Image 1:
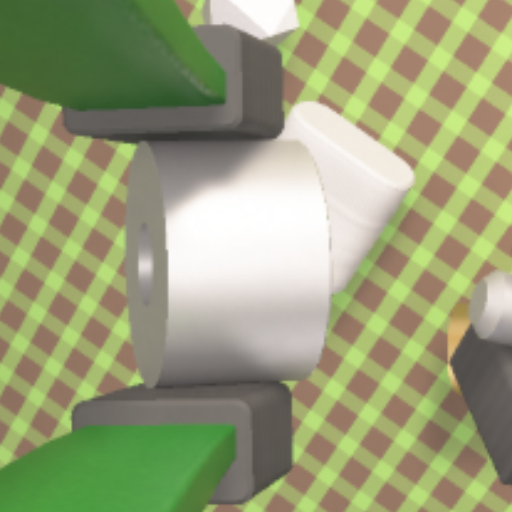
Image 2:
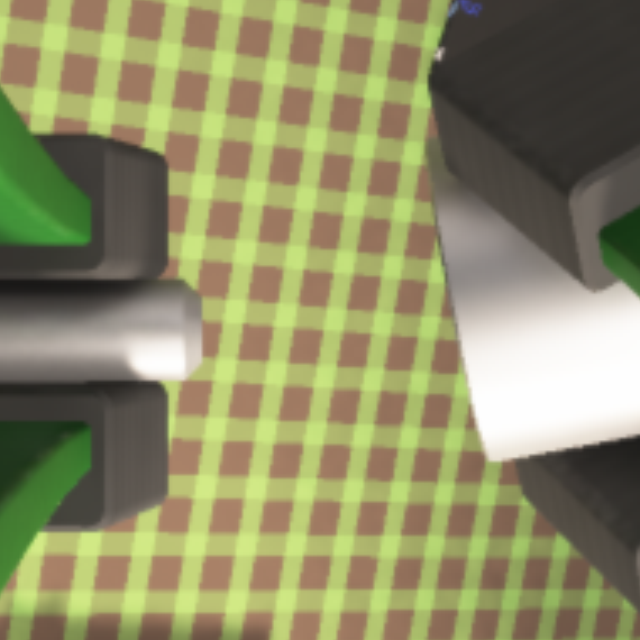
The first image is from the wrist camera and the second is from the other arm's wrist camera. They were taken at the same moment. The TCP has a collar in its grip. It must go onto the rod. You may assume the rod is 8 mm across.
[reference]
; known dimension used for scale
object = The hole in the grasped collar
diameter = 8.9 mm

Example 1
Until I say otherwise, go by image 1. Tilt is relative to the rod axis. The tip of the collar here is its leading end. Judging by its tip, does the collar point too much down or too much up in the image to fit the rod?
up

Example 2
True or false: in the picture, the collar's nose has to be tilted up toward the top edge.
False

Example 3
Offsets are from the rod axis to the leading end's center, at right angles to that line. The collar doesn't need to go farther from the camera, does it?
No, it doesn't.

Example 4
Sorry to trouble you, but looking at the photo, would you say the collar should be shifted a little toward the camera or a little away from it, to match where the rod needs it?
toward

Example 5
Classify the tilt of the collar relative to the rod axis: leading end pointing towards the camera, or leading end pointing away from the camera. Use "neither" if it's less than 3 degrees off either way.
neither

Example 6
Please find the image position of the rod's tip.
[478, 301]

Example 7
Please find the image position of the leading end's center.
[298, 259]

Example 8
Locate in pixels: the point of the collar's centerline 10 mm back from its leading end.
[209, 262]

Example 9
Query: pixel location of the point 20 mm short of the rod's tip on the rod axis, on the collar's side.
[309, 260]

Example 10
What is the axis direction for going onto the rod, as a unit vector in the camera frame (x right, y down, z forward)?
[0.92, 0.24, 0.31]

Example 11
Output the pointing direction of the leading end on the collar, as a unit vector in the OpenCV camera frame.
[0.95, -0.03, 0.32]

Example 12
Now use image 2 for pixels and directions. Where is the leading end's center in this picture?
[457, 300]

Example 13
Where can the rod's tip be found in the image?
[202, 329]

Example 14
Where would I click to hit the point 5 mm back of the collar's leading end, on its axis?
[518, 288]

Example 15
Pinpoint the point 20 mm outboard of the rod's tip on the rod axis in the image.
[457, 329]

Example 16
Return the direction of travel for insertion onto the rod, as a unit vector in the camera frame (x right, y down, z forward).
[-1.00, 0.00, -0.10]

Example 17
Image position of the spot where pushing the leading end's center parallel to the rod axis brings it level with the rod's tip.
[201, 300]

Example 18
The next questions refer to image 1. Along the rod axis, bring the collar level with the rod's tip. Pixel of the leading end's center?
[467, 301]

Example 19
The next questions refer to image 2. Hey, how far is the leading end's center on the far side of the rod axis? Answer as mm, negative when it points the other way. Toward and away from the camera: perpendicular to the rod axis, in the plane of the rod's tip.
3

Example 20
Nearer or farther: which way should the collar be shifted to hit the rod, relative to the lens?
Nearer
